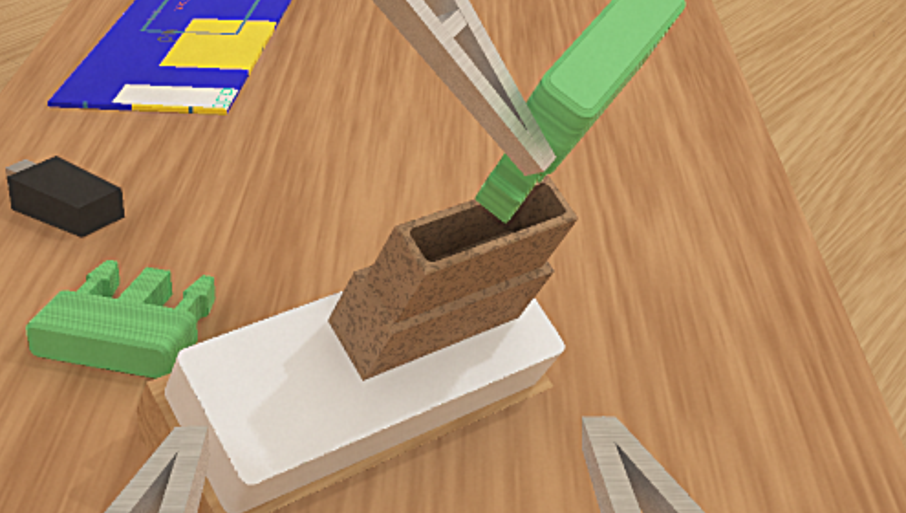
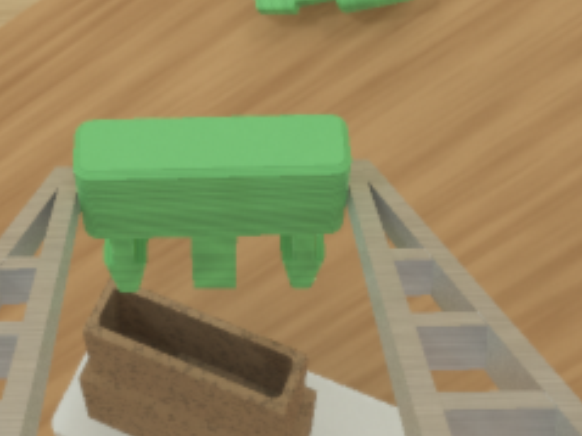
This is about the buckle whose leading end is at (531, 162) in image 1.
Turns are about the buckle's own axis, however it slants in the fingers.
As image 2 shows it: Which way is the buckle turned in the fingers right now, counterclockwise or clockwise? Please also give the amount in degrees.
0°
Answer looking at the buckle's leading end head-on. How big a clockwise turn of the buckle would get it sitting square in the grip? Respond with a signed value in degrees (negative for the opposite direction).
0
